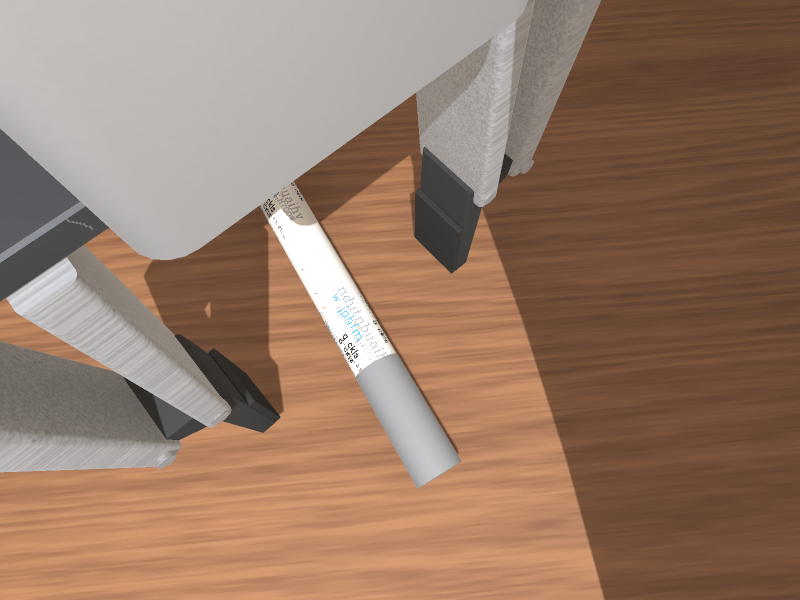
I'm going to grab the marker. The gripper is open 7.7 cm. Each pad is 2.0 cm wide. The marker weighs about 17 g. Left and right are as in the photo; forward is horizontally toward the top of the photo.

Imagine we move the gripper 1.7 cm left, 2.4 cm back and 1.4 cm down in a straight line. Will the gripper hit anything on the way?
Yes.
